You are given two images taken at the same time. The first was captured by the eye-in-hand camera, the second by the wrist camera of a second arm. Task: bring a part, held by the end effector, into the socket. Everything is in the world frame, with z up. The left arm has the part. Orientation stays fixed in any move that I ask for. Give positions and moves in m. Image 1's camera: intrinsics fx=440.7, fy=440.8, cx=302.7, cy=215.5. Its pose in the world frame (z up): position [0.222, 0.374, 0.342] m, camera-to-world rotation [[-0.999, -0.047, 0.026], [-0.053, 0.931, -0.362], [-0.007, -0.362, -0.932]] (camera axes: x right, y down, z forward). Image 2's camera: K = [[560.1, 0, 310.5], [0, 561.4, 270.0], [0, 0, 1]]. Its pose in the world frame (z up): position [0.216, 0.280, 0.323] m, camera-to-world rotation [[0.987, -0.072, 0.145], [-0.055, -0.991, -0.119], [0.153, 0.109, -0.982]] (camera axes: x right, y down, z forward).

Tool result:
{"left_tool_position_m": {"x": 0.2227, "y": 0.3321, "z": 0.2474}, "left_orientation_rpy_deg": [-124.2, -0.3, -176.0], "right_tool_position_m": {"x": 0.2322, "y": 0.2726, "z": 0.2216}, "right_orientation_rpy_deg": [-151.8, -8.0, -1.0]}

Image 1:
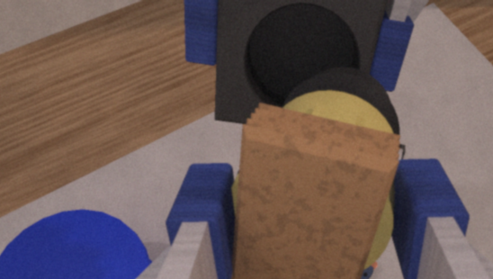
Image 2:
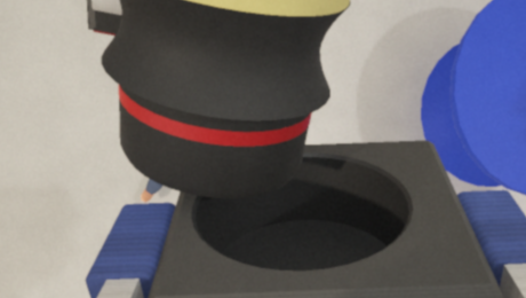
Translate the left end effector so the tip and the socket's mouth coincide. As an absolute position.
{"x": 0.2367, "y": 0.3224, "z": 0.2584}
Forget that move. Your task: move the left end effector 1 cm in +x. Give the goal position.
{"x": 0.2327, "y": 0.3321, "z": 0.2474}
